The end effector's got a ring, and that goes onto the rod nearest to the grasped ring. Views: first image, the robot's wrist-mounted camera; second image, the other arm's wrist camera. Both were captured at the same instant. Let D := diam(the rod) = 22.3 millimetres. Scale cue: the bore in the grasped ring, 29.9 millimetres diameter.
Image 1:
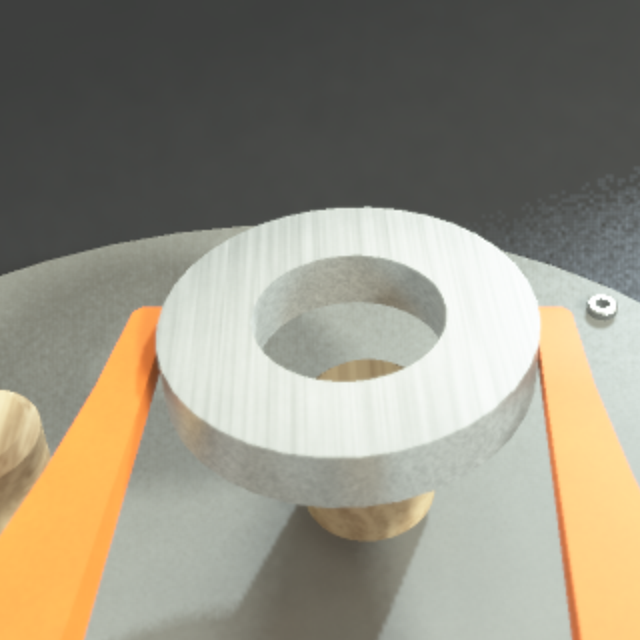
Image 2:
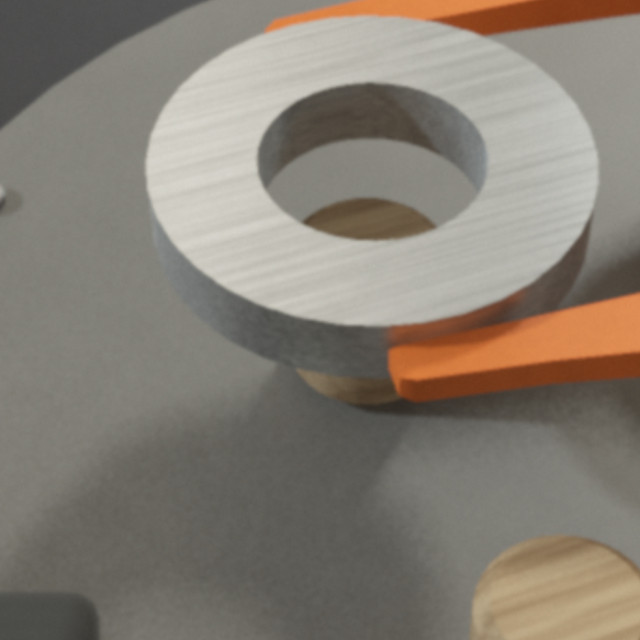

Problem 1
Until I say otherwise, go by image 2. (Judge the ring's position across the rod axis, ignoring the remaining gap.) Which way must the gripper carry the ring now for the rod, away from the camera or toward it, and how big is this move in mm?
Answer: Away from the camera, 1.8 mm.
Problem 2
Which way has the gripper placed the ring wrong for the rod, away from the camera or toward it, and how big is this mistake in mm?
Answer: Toward the camera, 1.8 mm.
